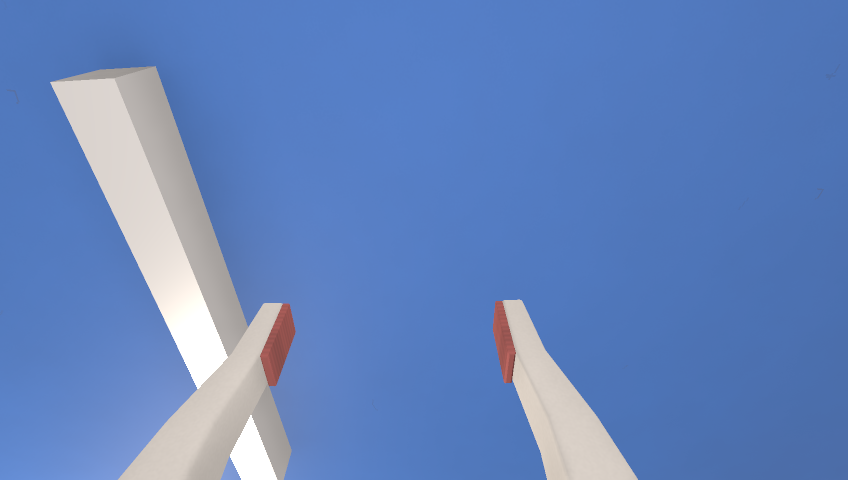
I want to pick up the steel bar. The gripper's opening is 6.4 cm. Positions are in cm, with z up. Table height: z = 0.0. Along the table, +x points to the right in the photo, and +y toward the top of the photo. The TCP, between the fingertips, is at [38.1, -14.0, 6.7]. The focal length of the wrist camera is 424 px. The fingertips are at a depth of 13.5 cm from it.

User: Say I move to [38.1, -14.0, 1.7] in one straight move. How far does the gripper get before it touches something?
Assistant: All the way

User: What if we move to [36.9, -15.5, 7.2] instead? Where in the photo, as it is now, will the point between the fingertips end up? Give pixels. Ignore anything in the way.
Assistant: [357, 361]

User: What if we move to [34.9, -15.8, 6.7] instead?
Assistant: [302, 356]

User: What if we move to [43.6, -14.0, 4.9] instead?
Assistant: [552, 282]

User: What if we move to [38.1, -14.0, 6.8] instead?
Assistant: [393, 319]

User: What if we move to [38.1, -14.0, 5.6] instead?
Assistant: [395, 296]

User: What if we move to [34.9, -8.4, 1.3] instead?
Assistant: [308, 98]

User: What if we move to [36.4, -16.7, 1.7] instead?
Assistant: [364, 289]
